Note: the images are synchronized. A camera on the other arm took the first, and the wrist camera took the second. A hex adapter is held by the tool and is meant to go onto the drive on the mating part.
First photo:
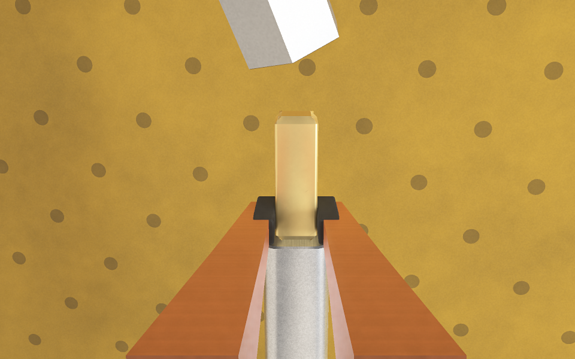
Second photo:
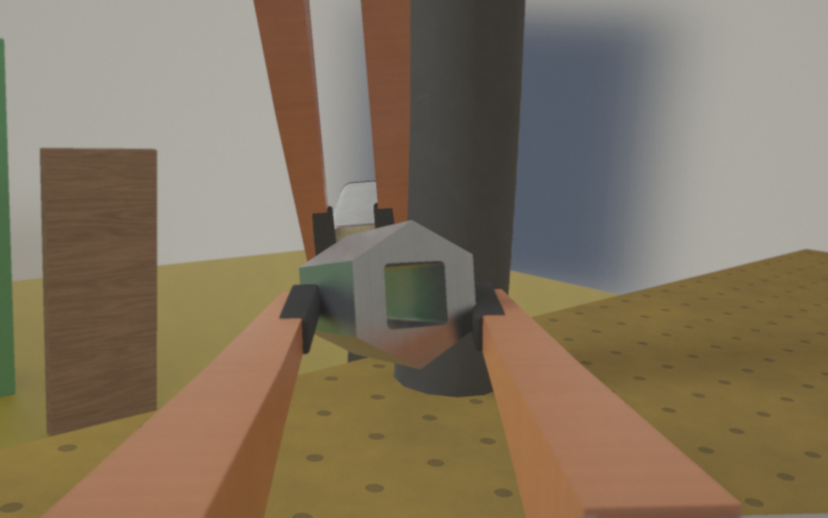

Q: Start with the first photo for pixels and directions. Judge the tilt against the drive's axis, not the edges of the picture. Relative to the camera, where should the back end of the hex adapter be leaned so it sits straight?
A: Away from the camera

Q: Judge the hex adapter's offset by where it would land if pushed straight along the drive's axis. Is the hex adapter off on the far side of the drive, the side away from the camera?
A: No

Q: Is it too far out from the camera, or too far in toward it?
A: Too far in toward the camera, 3.9 mm.

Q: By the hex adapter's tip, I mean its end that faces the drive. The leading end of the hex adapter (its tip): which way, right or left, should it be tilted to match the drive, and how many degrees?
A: Left, 21°
